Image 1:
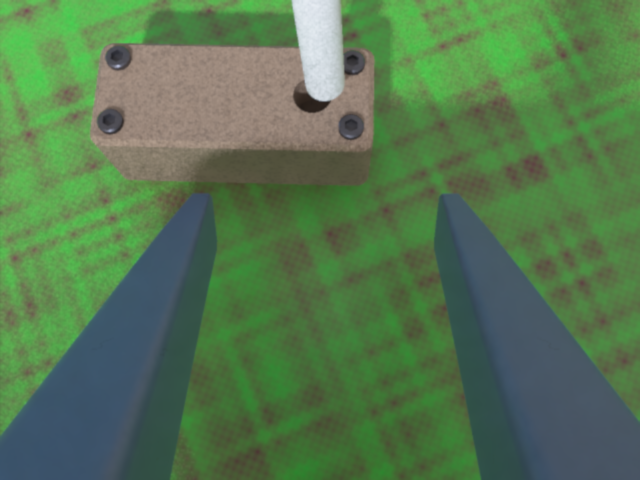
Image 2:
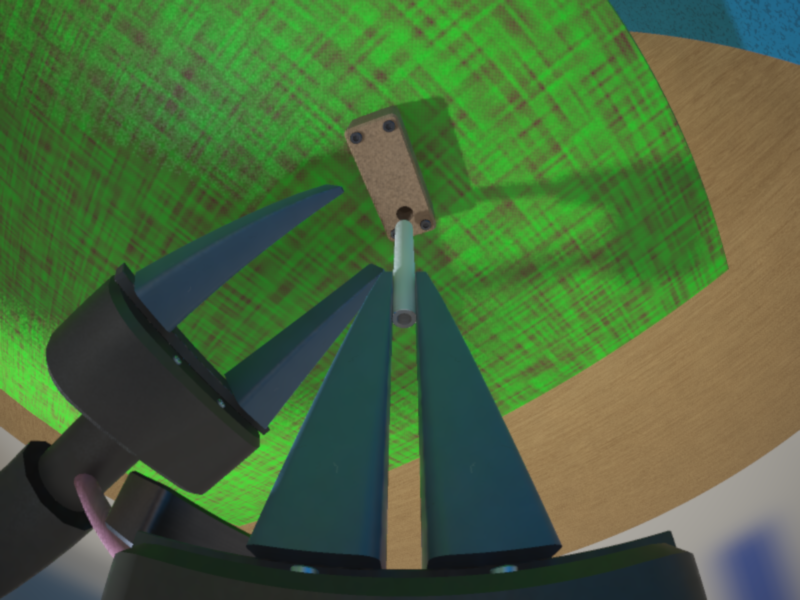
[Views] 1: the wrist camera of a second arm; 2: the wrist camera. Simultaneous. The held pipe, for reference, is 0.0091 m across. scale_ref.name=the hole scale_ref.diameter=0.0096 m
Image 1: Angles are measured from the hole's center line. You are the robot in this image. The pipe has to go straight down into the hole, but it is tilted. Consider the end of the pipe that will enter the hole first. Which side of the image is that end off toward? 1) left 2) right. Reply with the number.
2

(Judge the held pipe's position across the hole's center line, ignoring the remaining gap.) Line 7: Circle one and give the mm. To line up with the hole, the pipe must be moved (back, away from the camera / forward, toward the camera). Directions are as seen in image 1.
Back, away from the camera, 2 mm

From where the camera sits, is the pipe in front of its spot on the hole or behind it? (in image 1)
in front

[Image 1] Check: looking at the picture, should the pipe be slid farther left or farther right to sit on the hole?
Farther left

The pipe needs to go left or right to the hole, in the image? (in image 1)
Left
